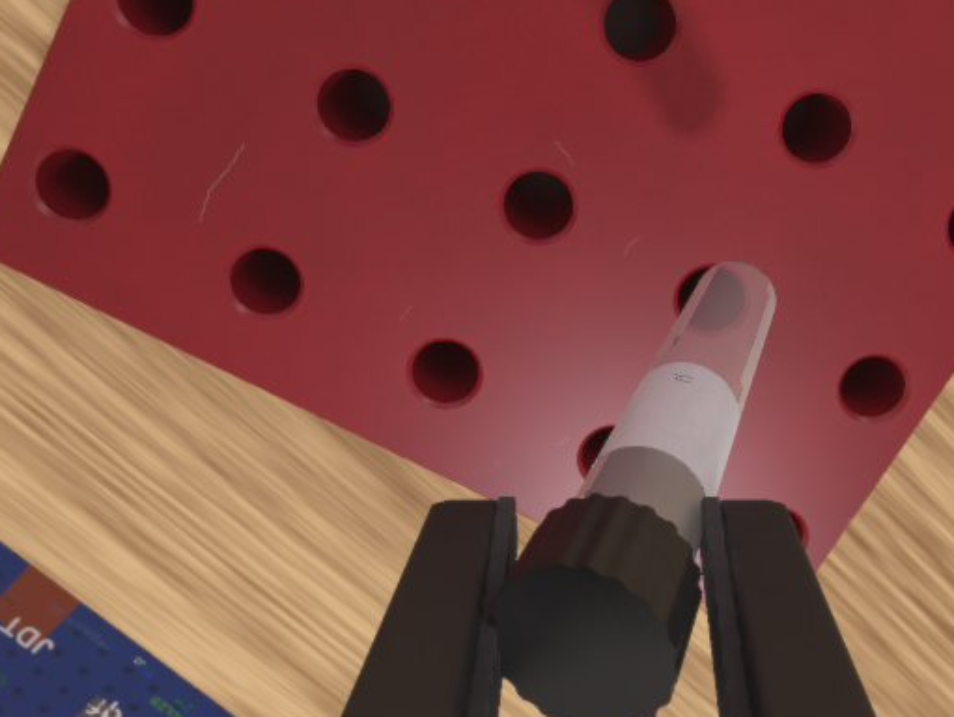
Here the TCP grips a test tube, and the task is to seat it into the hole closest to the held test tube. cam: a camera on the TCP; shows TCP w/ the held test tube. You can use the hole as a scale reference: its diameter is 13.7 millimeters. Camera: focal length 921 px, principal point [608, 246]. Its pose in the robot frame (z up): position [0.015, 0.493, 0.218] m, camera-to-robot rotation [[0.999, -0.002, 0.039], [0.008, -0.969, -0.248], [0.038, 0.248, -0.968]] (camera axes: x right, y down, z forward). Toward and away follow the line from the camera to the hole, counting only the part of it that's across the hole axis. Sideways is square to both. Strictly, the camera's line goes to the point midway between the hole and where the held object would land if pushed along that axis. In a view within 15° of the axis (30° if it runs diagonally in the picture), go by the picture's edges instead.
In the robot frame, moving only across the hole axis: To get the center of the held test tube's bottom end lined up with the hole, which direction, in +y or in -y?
-y
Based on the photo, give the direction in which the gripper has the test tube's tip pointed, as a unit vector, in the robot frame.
[0.31, 0.05, -0.95]
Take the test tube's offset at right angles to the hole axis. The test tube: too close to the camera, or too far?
Too close
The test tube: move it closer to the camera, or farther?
Farther
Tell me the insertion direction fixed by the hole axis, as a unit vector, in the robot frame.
[0.00, 0.00, -1.00]
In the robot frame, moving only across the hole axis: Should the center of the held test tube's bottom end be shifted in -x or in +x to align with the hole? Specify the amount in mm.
2.0 mm +x
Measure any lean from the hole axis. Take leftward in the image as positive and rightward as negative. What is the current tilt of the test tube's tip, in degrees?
-18°
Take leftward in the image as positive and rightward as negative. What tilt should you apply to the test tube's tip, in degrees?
18°
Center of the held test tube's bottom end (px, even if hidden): [736, 296]
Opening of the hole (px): [711, 300]
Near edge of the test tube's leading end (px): [721, 265]
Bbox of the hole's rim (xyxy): [678, 268, 745, 332]
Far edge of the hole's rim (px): [726, 329]
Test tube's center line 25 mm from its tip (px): [708, 360]
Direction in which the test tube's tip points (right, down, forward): [0.28, -0.29, 0.92]
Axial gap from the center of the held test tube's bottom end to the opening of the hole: 37.3 mm
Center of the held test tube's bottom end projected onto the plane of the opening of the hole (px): [703, 239]
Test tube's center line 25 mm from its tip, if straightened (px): [769, 353]
